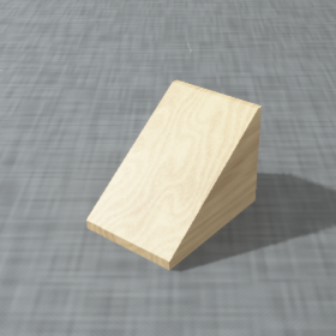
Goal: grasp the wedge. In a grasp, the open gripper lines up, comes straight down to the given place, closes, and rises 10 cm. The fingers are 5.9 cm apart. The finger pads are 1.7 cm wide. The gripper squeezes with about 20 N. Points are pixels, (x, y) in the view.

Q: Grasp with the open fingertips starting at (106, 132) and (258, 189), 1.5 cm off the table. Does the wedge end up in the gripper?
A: Yes
